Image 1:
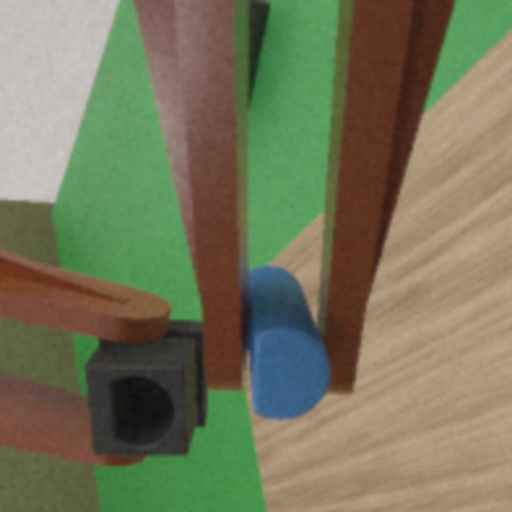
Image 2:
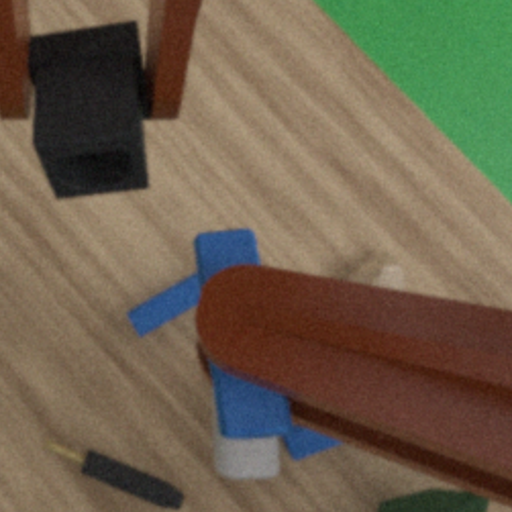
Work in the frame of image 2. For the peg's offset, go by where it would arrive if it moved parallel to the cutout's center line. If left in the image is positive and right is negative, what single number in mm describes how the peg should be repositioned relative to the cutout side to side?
+21.7 mm
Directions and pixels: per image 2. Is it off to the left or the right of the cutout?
right
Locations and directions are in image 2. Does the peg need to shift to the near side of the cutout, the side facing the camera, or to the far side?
near
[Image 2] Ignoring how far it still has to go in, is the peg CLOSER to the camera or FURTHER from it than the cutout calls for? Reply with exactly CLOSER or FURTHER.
FURTHER
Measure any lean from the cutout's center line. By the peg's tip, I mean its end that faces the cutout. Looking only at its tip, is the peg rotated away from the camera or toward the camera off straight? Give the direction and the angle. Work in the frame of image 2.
Toward the camera, 4°
